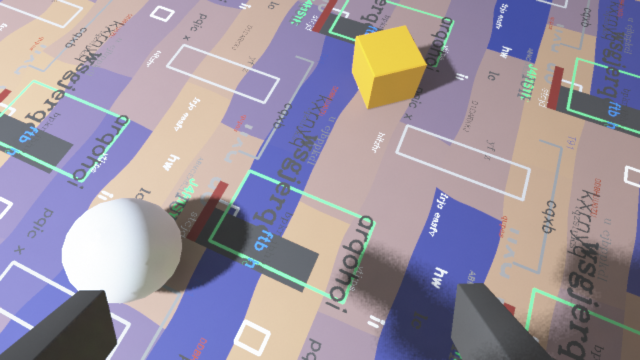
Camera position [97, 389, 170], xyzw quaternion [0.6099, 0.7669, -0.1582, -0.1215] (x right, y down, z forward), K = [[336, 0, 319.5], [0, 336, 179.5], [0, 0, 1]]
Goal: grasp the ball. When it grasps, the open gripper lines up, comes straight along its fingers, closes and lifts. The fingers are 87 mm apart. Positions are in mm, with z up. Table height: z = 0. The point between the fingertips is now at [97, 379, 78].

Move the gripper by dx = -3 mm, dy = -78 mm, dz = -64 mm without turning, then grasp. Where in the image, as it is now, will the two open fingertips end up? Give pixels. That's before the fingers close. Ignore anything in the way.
[38, 270] and [229, 267]

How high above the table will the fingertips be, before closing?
14 mm

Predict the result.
It's held firmly, and lifts cleanly.
